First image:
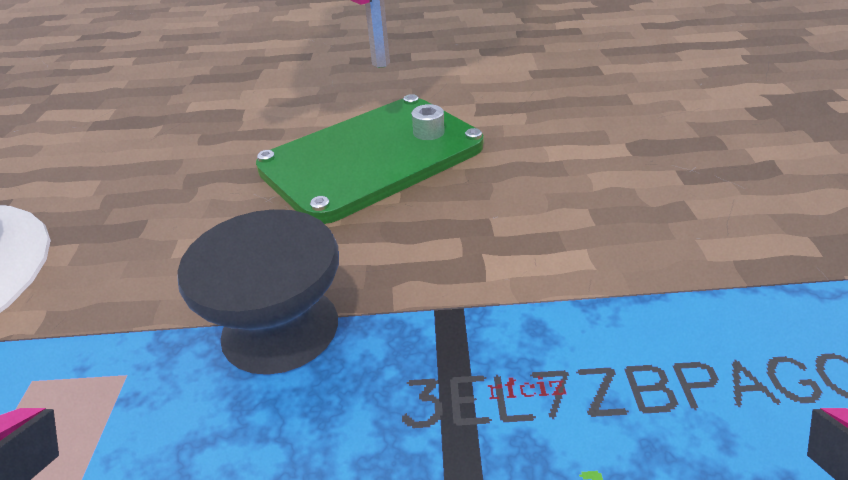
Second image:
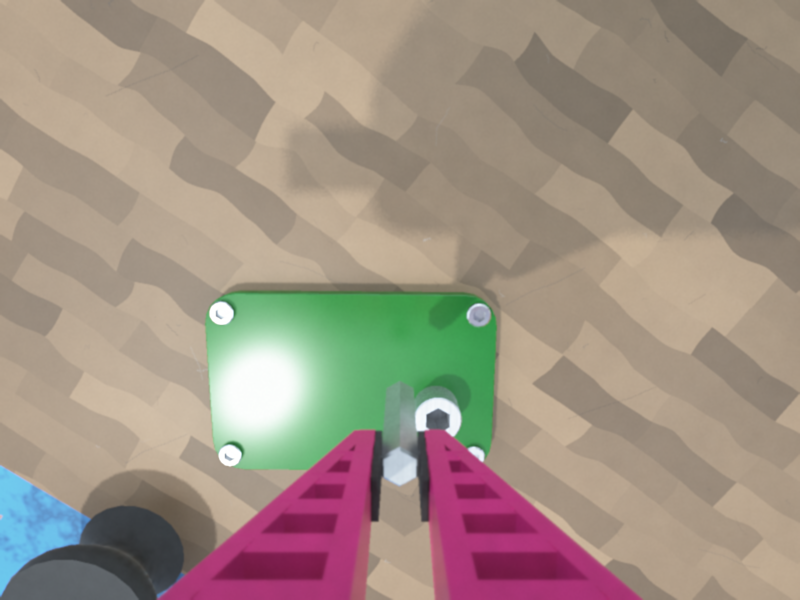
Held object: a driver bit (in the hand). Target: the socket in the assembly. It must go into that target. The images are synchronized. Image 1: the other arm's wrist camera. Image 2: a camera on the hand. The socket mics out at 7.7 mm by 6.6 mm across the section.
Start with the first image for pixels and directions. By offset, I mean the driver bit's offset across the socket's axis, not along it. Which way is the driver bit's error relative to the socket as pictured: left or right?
Left
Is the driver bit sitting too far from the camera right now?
Yes
